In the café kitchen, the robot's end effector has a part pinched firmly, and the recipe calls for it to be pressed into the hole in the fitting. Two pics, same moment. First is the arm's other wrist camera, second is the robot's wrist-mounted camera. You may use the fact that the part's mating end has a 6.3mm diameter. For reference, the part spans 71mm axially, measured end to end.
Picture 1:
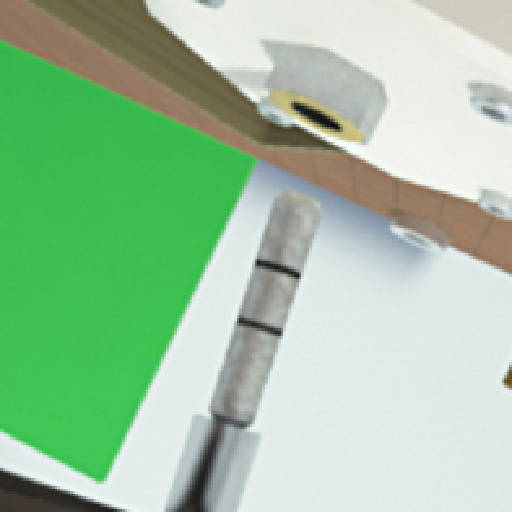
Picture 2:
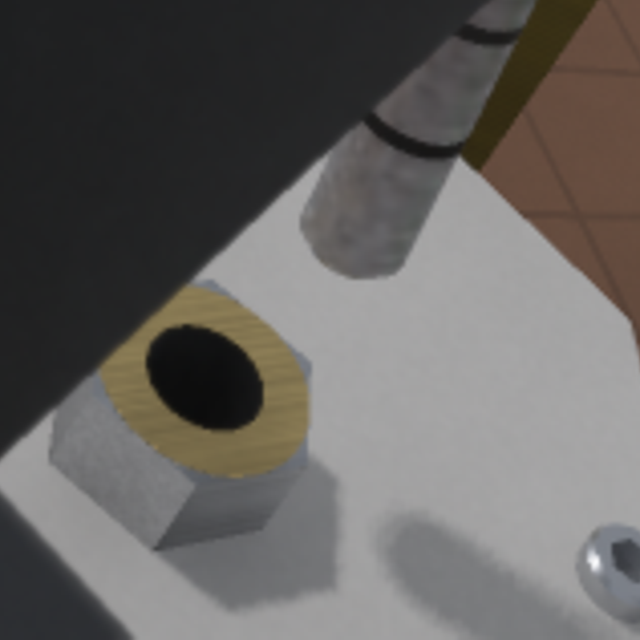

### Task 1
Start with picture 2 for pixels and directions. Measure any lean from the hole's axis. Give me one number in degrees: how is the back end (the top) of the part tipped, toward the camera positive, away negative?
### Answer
-6°
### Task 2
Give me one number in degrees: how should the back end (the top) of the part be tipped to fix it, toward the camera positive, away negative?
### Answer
+6°
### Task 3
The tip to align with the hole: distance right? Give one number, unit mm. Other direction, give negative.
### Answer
-3
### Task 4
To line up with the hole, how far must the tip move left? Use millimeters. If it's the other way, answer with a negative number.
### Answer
3
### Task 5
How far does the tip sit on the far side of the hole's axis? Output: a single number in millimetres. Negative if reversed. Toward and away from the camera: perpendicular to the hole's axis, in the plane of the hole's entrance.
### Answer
5
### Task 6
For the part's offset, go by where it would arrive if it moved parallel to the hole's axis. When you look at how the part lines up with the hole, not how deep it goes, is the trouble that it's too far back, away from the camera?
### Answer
Yes
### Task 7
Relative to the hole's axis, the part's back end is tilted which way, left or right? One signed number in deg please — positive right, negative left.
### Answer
-7
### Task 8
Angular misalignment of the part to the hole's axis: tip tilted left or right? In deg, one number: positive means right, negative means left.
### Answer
7
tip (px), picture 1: x=301, y=197
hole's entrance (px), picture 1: x=316, y=116
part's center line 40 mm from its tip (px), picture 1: x=205, y=495
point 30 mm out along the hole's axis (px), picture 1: x=206, y=345
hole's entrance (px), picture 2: x=205, y=378
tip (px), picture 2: x=346, y=252
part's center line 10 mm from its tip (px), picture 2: x=417, y=107
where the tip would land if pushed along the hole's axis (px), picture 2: x=279, y=351
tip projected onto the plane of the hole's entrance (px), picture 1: x=331, y=134
